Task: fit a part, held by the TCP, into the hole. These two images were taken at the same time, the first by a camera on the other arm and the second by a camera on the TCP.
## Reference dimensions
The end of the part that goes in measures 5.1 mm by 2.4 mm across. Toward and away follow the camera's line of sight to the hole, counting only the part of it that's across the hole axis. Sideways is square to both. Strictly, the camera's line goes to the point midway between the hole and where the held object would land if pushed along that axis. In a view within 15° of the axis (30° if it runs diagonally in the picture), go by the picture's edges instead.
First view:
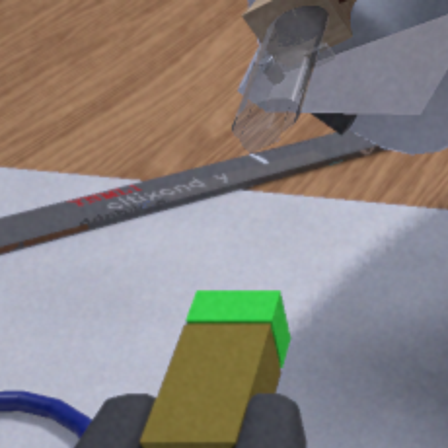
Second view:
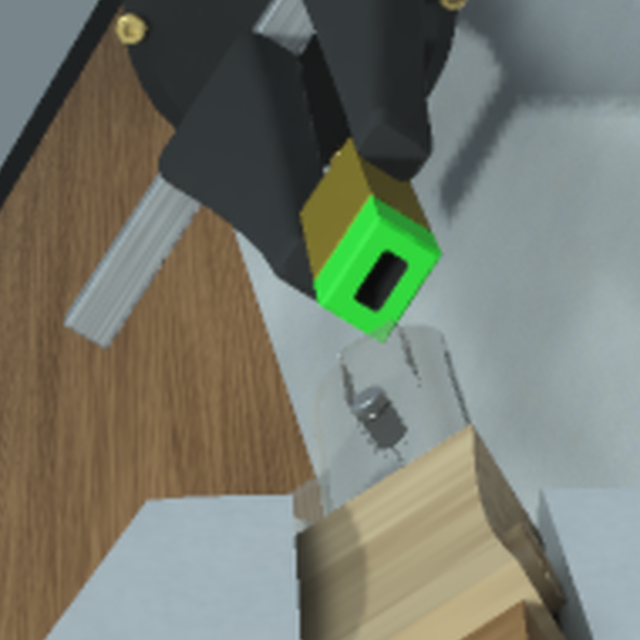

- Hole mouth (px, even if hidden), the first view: x=245, y=312
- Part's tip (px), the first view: x=258, y=141
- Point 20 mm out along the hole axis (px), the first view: x=275, y=220
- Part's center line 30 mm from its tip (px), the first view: x=296, y=30
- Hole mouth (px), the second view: x=381, y=281
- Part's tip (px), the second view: x=373, y=347
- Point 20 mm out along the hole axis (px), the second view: x=409, y=370
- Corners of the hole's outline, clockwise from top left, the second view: x=385, y=248, x=409, y=263, x=377, y=313, x=352, y=298
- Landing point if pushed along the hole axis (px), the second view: x=339, y=221
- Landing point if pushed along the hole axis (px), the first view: x=212, y=268
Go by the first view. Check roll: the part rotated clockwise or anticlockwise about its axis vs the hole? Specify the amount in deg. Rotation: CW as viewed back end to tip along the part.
Clockwise, 25.6°
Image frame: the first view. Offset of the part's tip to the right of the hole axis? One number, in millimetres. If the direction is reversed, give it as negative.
-5.2
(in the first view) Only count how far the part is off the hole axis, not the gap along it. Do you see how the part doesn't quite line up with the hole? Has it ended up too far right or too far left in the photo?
It's ended up too far left.
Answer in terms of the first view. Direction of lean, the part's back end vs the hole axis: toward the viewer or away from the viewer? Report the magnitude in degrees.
Toward, 1.9°
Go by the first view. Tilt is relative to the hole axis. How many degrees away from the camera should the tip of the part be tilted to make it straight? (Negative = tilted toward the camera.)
-1.9°
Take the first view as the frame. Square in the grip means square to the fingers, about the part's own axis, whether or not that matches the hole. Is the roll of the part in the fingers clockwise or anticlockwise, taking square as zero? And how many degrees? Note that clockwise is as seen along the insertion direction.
Anticlockwise, 32.0°
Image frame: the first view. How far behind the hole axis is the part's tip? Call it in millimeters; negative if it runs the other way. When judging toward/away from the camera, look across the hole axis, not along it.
-4.7
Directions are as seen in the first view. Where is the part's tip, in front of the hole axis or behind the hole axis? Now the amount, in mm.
In front, 4.7 mm
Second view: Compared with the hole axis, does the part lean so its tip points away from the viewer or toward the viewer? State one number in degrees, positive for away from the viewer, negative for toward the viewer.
1.5
